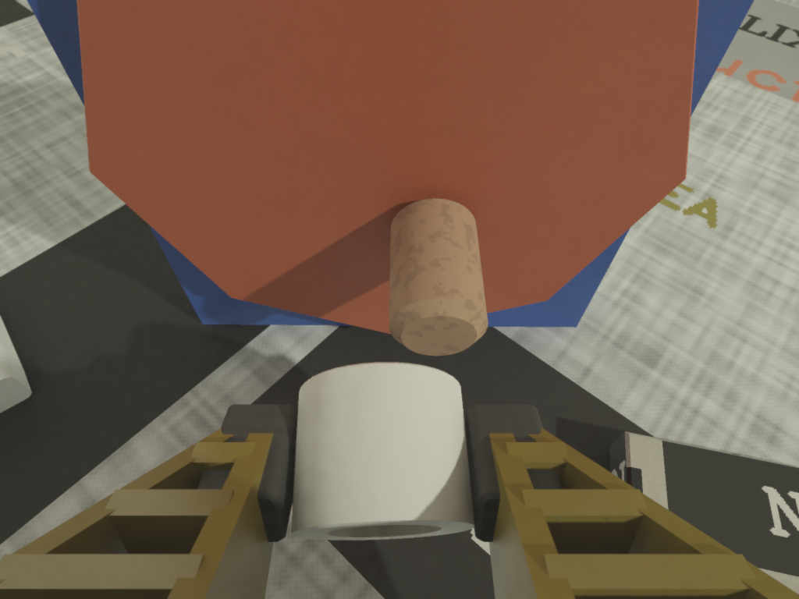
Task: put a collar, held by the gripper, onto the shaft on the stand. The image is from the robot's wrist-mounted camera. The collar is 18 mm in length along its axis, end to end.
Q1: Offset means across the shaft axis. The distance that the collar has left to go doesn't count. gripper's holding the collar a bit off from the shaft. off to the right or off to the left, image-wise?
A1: to the left

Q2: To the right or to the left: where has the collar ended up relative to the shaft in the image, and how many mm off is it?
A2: To the left, 8 mm

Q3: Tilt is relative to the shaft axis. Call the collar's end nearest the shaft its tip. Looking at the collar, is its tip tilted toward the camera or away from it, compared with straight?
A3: toward

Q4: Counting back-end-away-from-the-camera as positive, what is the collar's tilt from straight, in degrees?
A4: 6 degrees

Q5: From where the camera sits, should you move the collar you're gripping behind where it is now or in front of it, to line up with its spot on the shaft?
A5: In front

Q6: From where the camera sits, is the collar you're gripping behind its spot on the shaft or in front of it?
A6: Behind

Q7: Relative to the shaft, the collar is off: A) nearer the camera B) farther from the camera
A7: B

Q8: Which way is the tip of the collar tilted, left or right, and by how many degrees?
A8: Left, 2 degrees

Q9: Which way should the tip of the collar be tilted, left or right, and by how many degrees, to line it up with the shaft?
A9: Right, 2 degrees

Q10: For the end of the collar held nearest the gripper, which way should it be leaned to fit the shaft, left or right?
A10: left
